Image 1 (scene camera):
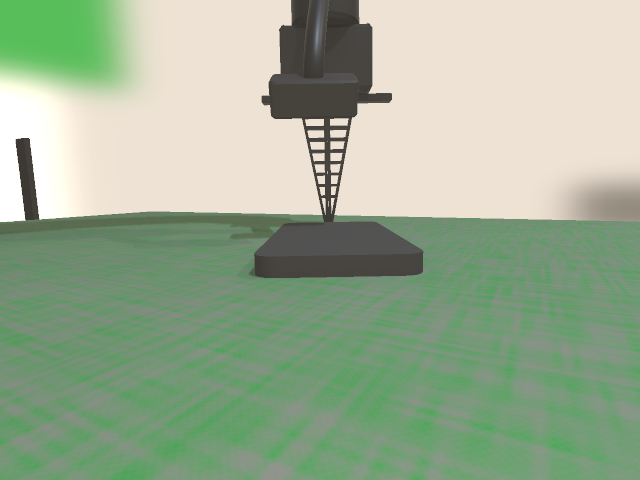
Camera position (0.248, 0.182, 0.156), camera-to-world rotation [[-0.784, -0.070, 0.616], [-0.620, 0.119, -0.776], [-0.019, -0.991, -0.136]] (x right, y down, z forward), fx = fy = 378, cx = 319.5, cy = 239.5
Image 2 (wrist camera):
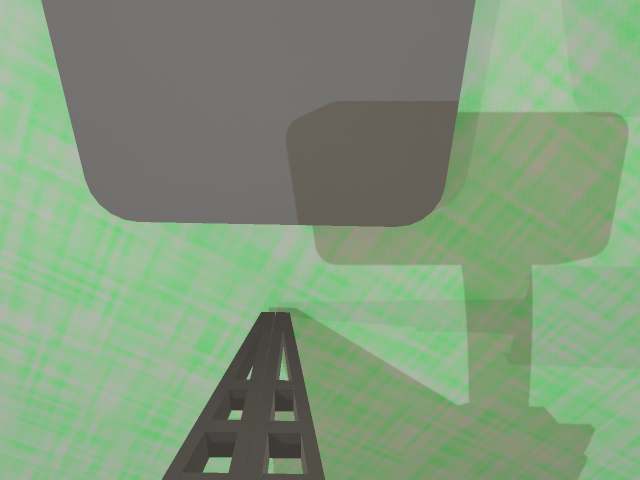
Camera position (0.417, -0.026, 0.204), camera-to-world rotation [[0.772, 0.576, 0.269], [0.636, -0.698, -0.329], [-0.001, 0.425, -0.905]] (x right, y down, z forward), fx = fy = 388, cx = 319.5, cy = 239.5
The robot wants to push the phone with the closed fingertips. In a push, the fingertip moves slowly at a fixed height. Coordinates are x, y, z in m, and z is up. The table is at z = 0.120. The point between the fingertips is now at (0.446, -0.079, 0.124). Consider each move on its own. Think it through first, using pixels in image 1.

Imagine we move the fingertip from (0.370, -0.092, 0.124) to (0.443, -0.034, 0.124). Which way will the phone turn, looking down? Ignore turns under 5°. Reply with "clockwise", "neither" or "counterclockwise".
Center of mass: (333, 240)
Path: (416, 227) to (296, 230)
Looking along the push, its line passes 0.066 m right of the center of mass.
Pushing on the right turns it counterclockwise.
Answer: counterclockwise

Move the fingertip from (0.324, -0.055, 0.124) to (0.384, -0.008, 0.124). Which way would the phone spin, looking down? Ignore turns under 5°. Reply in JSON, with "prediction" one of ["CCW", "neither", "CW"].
Center of mass: (333, 240)
Path: (460, 236) to (339, 239)
Looking along the push, its line passes 0.009 m right of the center of mass.
Pushing on the right turns it counterclockwise.
Answer: {"prediction": "CCW"}

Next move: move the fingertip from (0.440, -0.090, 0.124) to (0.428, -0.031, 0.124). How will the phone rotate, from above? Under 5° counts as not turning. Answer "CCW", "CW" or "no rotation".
Center of mass: (333, 240)
Path: (341, 223) to (308, 231)
Looking along the push, its line passes 0.039 m right of the center of mass.
Pushing on the right turns it counterclockwise.
Answer: CCW

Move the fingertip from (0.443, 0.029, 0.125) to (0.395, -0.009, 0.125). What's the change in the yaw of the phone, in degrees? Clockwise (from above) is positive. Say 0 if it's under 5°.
Center of mass: (333, 240)
Path: (231, 238) to (326, 236)
Looking along the push, its line passes 0.017 m left of the center of mass.
Pushing on the left turns it clockwise.
Answer: 18

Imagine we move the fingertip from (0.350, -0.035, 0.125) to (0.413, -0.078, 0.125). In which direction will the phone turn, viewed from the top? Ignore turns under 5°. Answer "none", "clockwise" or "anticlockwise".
Center of mass: (333, 240)
Path: (408, 236) to (360, 225)
Looking along the push, its line passes 0.048 m right of the center of mass.
Pushing on the right turns it counterclockwise.
Answer: anticlockwise
